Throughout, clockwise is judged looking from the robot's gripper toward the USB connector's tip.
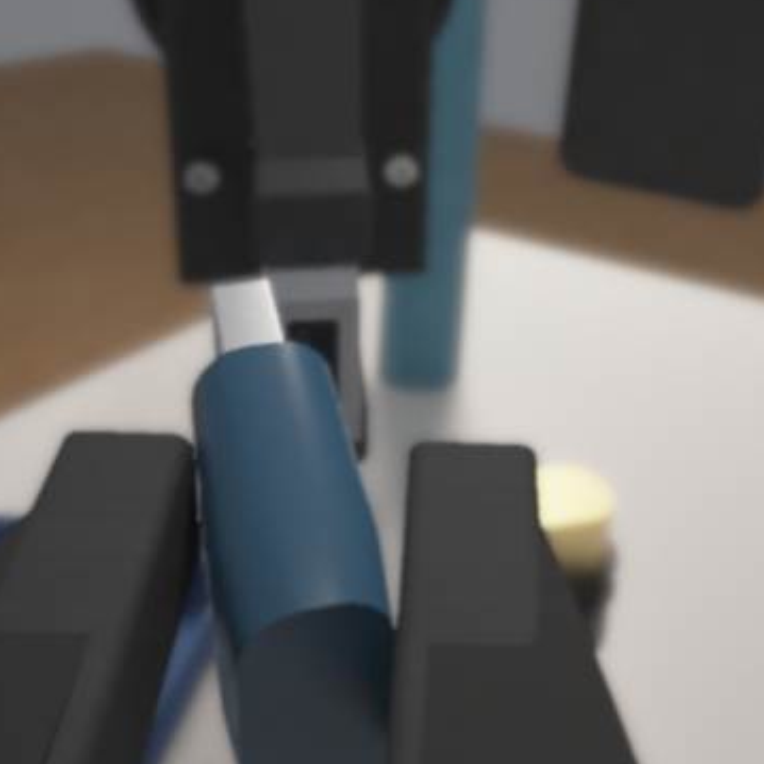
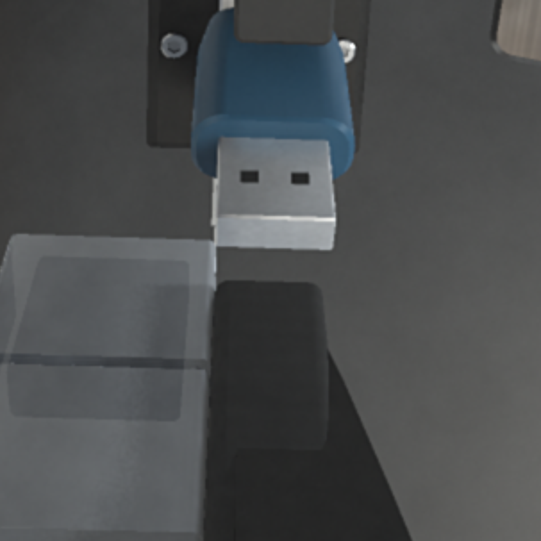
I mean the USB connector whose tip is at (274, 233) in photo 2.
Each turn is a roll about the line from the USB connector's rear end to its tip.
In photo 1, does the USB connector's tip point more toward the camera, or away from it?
away
